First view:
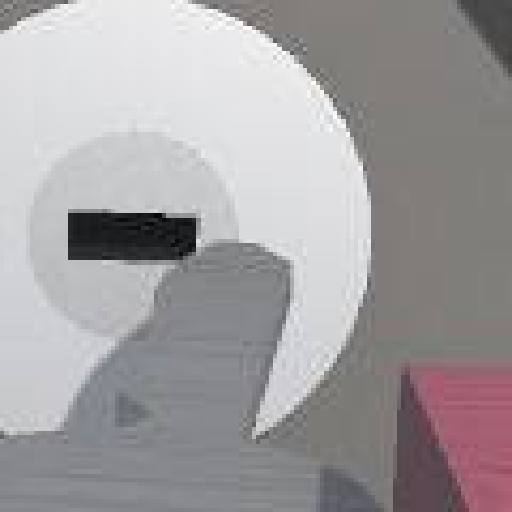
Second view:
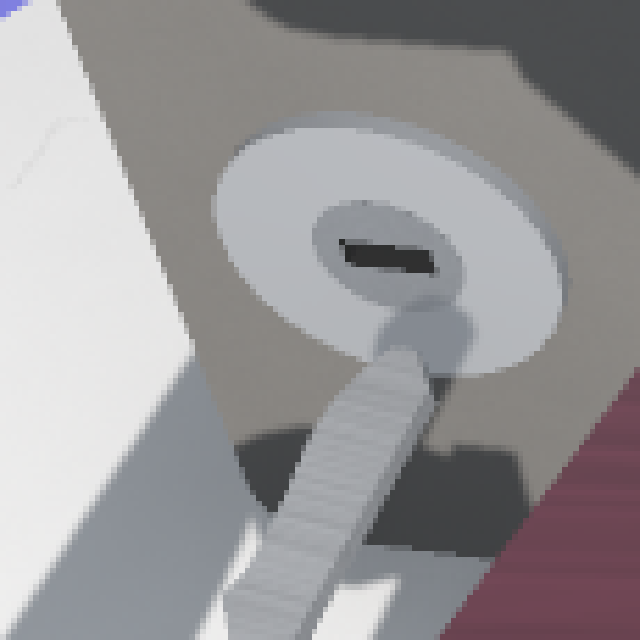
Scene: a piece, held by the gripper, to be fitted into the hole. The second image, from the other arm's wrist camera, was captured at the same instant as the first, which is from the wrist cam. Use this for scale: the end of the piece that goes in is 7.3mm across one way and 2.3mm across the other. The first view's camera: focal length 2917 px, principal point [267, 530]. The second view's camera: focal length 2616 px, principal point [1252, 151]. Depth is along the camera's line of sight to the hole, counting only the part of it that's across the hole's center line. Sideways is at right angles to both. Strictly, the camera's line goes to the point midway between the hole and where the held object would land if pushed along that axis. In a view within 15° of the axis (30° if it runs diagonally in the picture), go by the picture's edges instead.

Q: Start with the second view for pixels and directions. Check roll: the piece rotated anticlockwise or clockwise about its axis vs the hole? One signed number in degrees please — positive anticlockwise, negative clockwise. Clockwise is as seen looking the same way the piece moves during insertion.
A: 0
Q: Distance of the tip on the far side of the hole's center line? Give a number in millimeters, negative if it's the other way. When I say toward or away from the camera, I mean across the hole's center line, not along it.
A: -3.5
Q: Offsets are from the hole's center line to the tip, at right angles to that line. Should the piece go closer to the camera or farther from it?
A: Farther
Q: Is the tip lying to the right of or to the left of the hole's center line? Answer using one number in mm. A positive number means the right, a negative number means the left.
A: 5.1
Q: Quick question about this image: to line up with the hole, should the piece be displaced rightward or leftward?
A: It should be displaced leftward.
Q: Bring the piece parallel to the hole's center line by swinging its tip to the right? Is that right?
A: no
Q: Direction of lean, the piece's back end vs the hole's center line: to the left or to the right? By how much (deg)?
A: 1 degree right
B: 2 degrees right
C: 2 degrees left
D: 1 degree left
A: C
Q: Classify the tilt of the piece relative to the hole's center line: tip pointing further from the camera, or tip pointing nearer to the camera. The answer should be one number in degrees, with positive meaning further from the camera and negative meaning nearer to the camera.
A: -13
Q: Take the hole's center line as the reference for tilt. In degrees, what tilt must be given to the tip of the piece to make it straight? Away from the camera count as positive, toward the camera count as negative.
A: +13°
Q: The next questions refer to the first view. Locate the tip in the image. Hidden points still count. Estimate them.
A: [236, 260]
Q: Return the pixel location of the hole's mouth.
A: [132, 237]
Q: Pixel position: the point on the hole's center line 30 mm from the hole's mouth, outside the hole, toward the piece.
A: [130, 323]
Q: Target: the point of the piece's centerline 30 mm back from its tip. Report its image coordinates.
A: [165, 459]
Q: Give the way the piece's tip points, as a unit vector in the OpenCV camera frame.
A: [0.11, -0.41, 0.90]
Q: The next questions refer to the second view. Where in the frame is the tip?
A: [408, 356]
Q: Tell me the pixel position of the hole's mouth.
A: [388, 257]
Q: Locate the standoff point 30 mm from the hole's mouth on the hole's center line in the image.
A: [242, 533]
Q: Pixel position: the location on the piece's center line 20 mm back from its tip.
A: [291, 568]
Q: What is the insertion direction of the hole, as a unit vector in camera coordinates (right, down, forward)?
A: [0.14, -0.68, 0.72]
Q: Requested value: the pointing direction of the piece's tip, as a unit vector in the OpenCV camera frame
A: [0.27, -0.78, 0.56]
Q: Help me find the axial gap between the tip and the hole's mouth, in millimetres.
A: 11.0 mm
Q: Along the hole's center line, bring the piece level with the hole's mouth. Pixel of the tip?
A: [456, 260]
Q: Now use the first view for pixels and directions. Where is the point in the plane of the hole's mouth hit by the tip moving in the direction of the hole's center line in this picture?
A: [230, 232]
